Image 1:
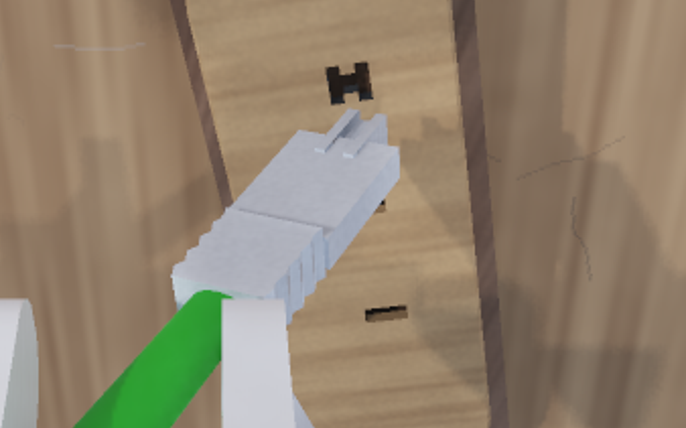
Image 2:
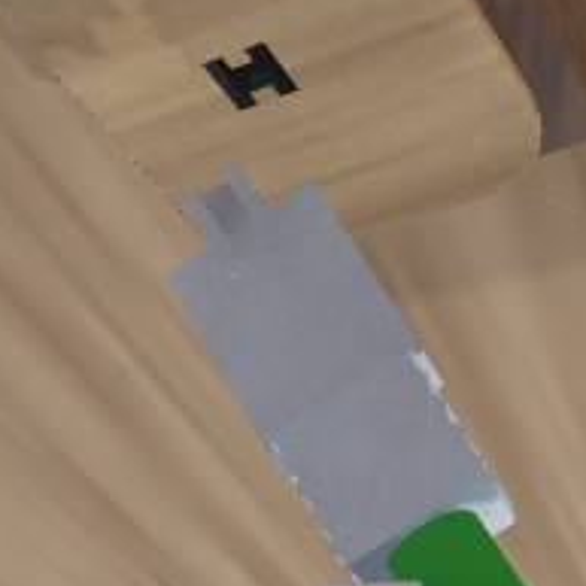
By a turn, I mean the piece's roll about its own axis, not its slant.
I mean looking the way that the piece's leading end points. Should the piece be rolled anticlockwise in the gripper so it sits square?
No
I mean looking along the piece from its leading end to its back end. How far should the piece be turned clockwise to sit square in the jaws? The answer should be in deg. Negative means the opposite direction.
-7.6
